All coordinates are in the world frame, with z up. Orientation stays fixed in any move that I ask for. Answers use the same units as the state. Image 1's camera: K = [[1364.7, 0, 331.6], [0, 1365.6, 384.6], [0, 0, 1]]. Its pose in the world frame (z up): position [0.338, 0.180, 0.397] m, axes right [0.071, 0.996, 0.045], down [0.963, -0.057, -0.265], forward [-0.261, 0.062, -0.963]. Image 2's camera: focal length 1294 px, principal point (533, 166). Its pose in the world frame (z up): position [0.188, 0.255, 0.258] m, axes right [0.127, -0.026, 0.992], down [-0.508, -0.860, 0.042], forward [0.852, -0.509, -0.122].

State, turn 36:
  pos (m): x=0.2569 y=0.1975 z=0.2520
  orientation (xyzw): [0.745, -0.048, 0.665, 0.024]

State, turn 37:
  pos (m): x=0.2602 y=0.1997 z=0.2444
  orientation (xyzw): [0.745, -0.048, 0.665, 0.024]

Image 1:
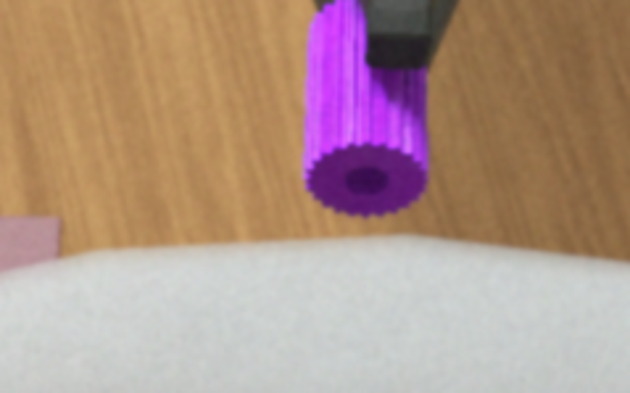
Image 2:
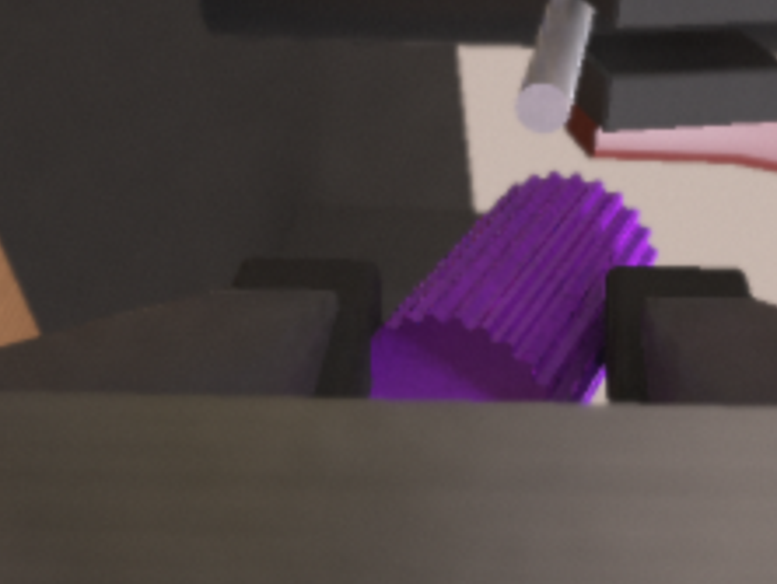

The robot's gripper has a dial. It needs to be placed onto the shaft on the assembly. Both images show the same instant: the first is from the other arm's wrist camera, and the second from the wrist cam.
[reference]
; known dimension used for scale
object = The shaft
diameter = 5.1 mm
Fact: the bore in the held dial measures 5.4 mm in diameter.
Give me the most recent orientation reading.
[0.745, -0.048, 0.665, 0.024]

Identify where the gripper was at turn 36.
x=0.2569 y=0.1975 z=0.2520

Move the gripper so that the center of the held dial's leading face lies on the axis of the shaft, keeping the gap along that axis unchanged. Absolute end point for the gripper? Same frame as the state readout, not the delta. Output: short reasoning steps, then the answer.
Now at x=0.2602 y=0.1997 z=0.2444
Move by x=0.0004 y=0.0044 z=-0.0045
x: 0.2602 + 0.0004 = 0.2606
y: 0.1997 + 0.0044 = 0.2041
z: 0.2444 - 0.0045 = 0.2399
=> x=0.2606 y=0.2041 z=0.2399

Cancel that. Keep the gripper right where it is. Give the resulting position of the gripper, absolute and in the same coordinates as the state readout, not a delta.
x=0.2602 y=0.1997 z=0.2444
